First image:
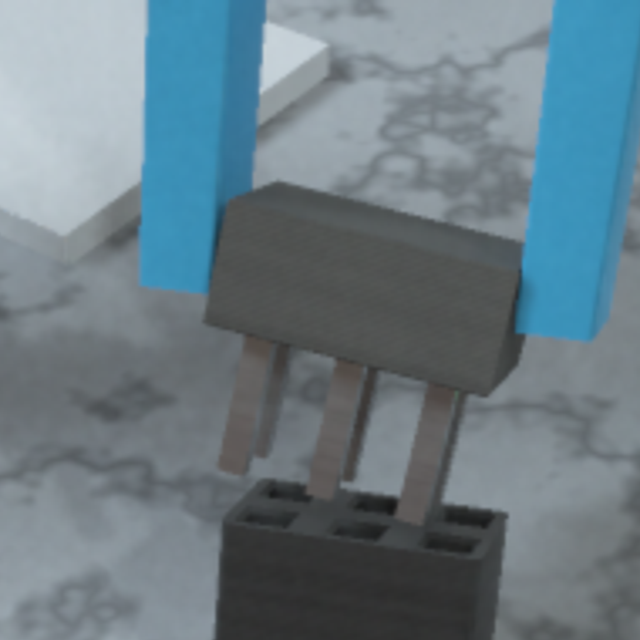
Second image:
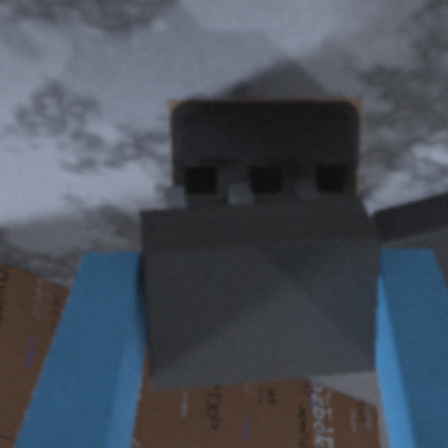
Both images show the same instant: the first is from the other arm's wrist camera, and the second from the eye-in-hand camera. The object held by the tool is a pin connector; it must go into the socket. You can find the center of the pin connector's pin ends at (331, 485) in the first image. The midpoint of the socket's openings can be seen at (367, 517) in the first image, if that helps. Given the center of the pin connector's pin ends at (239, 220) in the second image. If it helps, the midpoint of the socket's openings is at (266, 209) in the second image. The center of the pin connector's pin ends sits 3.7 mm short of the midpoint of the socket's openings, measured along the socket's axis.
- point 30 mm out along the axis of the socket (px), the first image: (388, 289)
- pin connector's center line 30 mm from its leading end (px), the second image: (260, 301)
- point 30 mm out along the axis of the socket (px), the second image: (268, 299)
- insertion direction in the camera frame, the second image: [-0.02, -0.44, 0.90]
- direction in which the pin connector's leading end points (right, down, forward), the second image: [-0.15, -0.38, 0.91]
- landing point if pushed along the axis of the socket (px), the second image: (239, 211)
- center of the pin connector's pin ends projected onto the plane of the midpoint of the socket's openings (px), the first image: (329, 512)
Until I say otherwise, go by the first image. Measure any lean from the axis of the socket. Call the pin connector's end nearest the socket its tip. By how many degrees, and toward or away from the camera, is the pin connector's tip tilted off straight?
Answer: 2 degrees, toward the camera.
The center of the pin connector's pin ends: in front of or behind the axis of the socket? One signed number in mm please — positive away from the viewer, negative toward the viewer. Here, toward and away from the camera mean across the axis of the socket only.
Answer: +0.7
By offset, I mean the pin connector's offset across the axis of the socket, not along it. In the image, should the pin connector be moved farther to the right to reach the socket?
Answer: Yes
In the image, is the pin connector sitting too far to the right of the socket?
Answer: No
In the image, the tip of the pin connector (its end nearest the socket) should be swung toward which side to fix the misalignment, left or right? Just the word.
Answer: right
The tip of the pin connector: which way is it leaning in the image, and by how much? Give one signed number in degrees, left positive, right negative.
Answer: 8°
